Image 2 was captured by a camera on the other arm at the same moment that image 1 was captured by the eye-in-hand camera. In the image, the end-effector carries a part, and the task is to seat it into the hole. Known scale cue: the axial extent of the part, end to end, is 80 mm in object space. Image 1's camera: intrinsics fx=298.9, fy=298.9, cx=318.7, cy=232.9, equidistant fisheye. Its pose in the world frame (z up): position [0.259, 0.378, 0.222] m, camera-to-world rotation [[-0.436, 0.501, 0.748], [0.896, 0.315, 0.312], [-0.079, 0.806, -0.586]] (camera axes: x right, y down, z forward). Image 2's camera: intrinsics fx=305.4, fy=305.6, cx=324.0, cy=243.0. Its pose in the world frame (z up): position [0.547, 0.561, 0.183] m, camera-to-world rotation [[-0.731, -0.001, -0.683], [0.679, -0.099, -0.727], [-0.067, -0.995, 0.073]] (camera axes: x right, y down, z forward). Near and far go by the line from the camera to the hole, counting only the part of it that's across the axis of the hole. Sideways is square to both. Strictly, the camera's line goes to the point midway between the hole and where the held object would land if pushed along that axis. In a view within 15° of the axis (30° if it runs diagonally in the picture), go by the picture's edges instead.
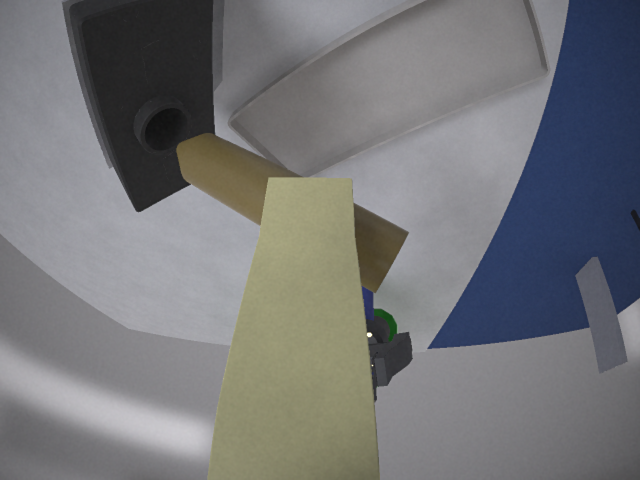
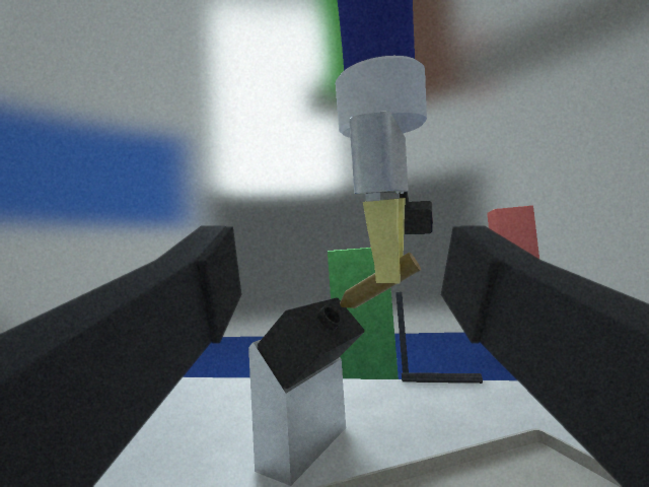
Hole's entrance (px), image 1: (166,129)
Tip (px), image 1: (181,148)
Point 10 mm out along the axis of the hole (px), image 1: (176,142)
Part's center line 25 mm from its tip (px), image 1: (230,174)
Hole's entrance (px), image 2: (332,314)
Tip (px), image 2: (341,304)
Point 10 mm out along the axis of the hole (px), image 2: (338,308)
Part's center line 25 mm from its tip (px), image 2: (362,292)
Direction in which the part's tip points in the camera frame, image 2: [-0.76, 0.54, 0.36]
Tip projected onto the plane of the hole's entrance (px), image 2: (332,314)
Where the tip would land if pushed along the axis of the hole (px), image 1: (166,129)
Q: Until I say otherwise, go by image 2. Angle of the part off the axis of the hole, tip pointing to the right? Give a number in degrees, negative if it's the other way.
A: -15
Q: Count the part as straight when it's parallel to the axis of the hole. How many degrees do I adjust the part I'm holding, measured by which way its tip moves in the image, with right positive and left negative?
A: 15°
